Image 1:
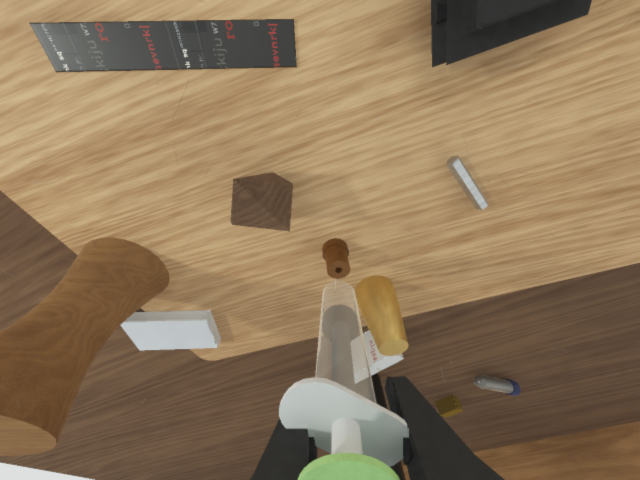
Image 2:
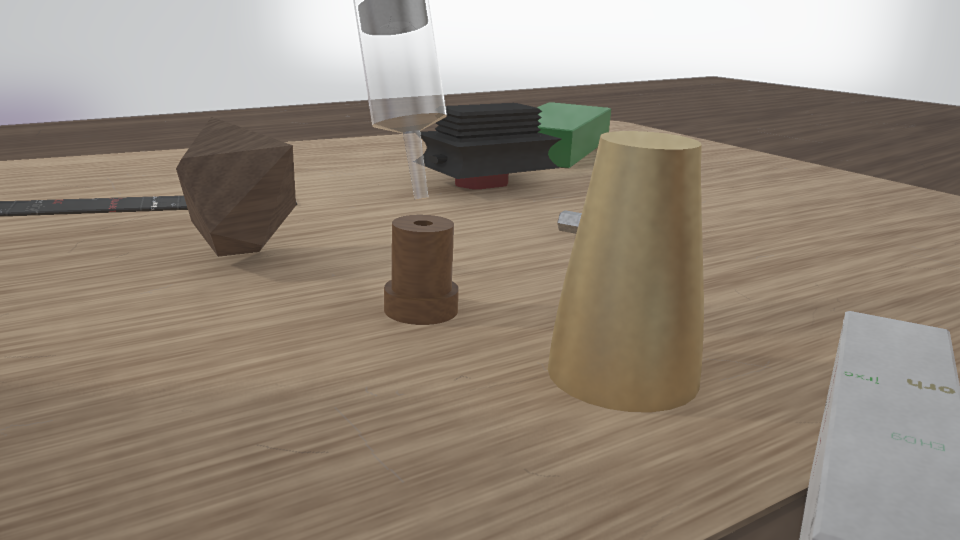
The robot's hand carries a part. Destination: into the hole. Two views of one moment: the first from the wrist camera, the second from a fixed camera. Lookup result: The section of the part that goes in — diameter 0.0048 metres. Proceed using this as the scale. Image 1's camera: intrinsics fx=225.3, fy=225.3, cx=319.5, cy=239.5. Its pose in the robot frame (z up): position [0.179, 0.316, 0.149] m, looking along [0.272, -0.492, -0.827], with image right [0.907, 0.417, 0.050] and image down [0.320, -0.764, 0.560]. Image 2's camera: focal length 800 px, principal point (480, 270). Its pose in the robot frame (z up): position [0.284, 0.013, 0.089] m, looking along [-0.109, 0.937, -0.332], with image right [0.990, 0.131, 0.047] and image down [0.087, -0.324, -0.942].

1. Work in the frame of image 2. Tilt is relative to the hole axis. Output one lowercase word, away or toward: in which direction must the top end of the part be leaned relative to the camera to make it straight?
toward

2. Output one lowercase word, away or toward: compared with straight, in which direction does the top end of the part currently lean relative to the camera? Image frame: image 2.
away

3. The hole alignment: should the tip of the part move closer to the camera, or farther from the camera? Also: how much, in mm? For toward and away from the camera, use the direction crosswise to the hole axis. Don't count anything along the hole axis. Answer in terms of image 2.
farther, 3.2 mm

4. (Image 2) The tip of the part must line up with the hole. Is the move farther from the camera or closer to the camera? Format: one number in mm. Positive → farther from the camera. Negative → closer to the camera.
3.2

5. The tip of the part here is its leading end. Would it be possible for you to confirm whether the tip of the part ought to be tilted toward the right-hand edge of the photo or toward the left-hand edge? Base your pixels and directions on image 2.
It ought to be tilted toward the left-hand edge.
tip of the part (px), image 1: (337, 280)
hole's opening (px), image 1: (338, 270)
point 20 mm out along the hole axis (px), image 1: (342, 290)
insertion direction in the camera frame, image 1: [-0.05, -0.56, 0.83]
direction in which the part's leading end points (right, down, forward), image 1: [0.05, -0.26, 0.96]
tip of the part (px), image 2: (421, 198)
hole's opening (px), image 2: (423, 223)
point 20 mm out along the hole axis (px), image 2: (424, 151)
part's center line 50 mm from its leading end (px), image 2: (393, 13)
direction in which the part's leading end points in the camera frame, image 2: [0.15, 0.99, 0.05]
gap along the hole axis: 7.8 mm
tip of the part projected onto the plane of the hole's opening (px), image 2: (420, 226)
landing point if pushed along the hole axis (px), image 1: (336, 273)

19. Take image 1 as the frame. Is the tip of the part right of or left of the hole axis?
left

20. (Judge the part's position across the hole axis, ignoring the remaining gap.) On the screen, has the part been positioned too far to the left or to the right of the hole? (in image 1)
It has been positioned too far to the left.
